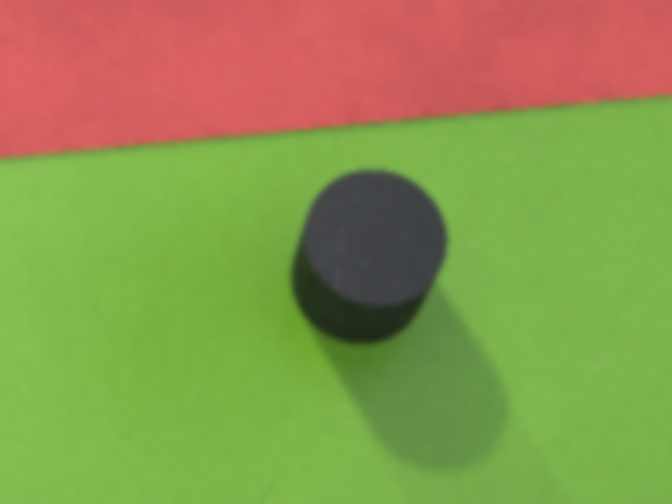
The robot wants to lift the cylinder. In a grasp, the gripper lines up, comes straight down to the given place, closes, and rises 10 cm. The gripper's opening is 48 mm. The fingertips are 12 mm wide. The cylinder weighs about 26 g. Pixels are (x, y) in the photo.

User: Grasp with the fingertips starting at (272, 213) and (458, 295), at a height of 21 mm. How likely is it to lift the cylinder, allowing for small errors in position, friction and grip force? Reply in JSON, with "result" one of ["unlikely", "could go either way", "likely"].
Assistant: {"result": "likely"}
